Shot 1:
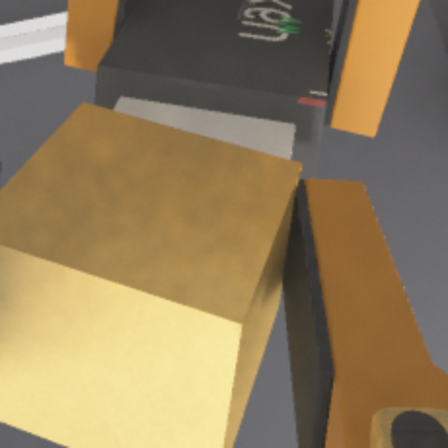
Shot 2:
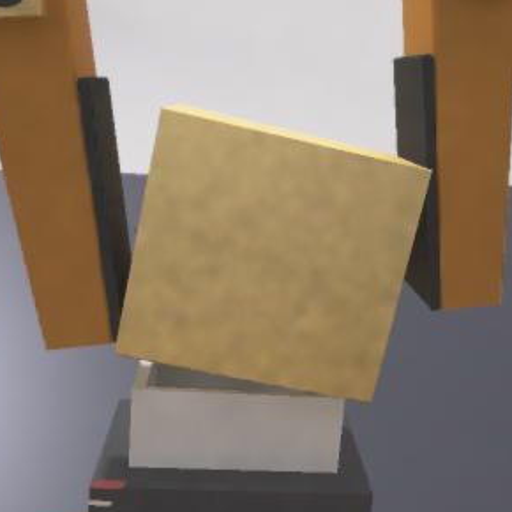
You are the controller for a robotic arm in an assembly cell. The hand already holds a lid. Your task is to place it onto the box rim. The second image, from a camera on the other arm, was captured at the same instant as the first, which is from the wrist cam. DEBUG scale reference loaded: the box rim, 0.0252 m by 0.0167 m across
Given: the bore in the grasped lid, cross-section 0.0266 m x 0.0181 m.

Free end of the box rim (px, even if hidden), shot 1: (188, 204)
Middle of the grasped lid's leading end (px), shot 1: (181, 202)
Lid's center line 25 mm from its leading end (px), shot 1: (96, 348)
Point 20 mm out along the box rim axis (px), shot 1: (153, 316)
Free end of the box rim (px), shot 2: (239, 368)
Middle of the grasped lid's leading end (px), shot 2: (245, 350)
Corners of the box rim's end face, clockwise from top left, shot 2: (146, 342), (328, 350), (344, 398), (131, 389)
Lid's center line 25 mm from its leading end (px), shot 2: (290, 153)
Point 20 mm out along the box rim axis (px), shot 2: (250, 215)
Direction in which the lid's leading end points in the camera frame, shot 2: [-0.23, 0.95, 0.20]
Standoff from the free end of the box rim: 3 mm
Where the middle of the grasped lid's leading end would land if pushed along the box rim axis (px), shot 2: (243, 376)
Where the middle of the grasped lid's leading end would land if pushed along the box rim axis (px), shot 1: (186, 186)
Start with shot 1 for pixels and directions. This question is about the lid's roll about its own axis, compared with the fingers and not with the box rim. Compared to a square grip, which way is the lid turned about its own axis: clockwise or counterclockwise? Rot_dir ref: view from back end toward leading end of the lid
Clockwise
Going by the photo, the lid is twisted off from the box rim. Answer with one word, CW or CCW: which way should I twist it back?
CCW
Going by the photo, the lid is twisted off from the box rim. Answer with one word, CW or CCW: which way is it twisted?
CW
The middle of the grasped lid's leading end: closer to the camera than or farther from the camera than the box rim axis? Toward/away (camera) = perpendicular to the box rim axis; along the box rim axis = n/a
Closer
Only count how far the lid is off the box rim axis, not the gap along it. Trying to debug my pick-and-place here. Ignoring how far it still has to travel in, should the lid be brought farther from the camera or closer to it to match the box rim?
Farther
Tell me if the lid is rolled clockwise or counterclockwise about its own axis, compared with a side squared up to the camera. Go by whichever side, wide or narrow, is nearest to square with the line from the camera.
Counterclockwise
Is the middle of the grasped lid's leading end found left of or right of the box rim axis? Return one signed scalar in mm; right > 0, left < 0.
-1
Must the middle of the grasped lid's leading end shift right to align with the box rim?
Yes
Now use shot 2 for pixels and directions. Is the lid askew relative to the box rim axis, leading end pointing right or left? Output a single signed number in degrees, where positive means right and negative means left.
-8
